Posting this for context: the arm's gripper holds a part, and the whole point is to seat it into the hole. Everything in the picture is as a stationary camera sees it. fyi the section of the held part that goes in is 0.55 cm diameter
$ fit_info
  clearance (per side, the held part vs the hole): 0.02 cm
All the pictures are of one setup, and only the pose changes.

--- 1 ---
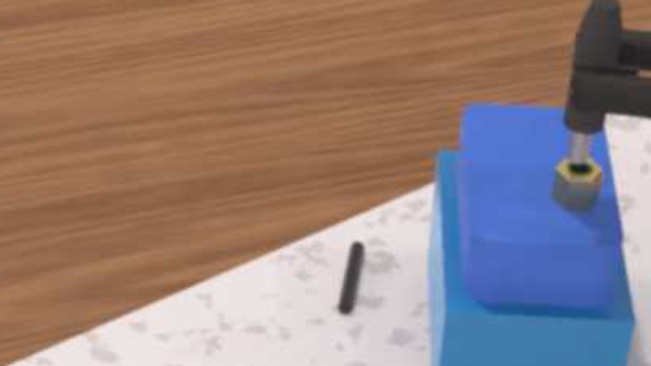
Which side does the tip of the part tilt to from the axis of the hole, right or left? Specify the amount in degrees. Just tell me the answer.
Left, 1°
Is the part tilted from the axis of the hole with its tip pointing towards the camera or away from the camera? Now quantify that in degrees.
Towards, 2°
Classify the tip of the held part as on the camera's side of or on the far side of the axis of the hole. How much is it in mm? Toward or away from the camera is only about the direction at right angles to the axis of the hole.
Camera's side, 1.1 mm
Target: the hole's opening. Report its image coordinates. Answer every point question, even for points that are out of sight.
(580, 168)
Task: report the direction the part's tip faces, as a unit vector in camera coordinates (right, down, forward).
[-0.10, 0.76, 0.64]

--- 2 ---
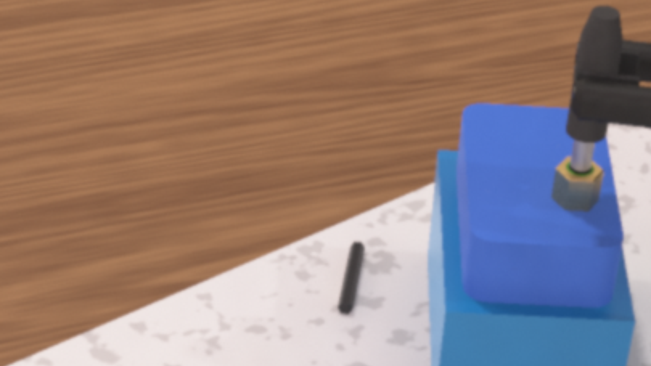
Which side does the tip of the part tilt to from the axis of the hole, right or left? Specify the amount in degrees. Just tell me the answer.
0°
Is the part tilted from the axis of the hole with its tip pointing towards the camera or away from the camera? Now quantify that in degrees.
0°
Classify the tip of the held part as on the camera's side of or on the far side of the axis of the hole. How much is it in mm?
0.0 mm
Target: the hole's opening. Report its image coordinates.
(580, 168)
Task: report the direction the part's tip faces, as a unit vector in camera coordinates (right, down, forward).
[-0.07, 0.75, 0.66]

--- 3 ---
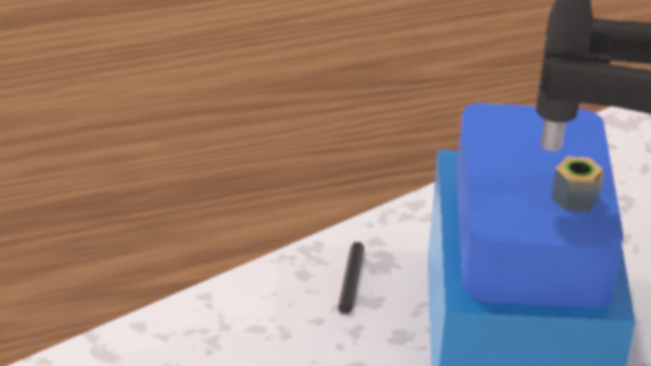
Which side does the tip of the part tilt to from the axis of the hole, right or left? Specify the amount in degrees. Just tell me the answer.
0°
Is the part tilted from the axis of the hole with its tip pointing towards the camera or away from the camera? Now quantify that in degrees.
Away, 2°
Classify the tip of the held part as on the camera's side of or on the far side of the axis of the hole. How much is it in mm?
Camera's side, 5.8 mm
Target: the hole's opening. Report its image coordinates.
(580, 168)
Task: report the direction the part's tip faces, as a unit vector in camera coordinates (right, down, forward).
[-0.07, 0.72, 0.69]

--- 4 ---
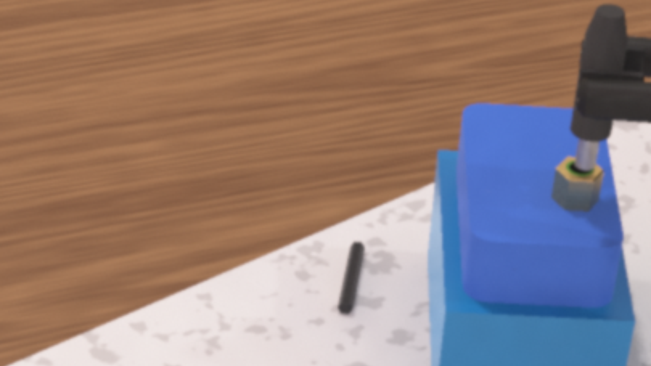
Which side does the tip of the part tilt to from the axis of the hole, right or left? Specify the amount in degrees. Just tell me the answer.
0°
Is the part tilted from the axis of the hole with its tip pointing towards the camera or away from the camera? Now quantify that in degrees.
0°
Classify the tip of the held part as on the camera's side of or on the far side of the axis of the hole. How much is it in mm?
Camera's side, 0.4 mm
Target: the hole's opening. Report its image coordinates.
(580, 168)
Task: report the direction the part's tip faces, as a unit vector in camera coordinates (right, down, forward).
[-0.07, 0.75, 0.66]

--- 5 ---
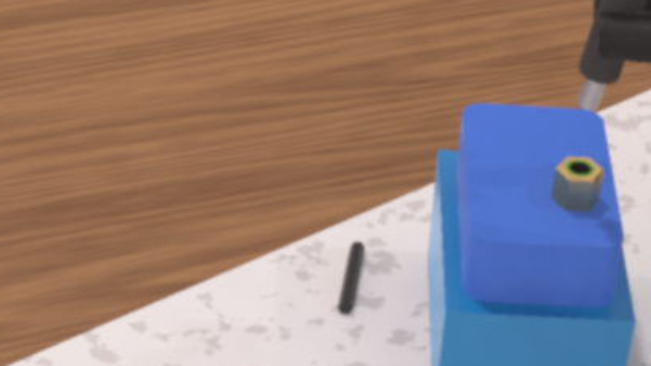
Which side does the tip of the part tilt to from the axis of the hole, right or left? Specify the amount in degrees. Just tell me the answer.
Left, 8°
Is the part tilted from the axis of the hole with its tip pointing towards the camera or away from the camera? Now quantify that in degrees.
Away, 4°
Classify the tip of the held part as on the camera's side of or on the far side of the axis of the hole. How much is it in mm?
Camera's side, 0.9 mm
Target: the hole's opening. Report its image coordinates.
(580, 168)
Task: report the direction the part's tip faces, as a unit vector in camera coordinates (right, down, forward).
[-0.20, 0.67, 0.71]

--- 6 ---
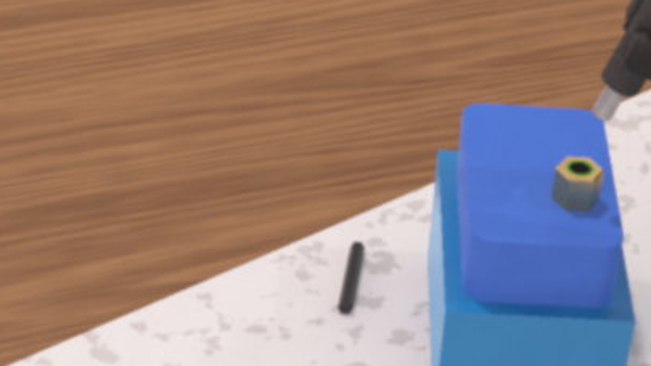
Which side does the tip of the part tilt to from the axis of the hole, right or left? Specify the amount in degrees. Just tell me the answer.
Left, 18°
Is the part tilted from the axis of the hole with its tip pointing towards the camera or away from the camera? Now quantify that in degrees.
Away, 1°
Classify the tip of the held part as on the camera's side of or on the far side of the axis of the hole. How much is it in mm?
Far side, 0.7 mm
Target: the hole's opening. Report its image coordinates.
(580, 168)
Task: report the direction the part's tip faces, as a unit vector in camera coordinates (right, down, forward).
[-0.37, 0.65, 0.66]

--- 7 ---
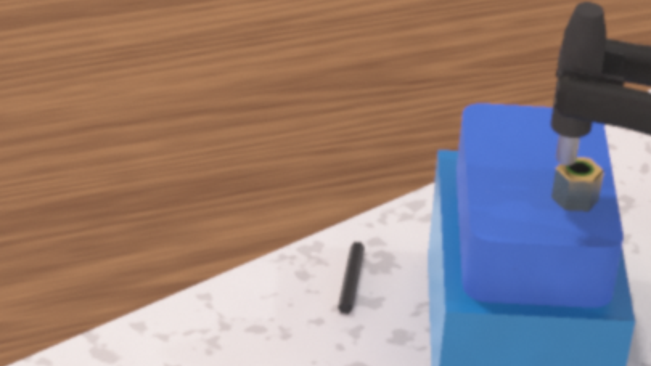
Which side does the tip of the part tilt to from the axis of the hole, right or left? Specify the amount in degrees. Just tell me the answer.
0°
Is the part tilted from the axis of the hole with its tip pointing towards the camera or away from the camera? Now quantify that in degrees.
Away, 3°
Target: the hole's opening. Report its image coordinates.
(580, 168)
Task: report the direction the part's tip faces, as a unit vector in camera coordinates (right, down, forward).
[-0.06, 0.72, 0.70]
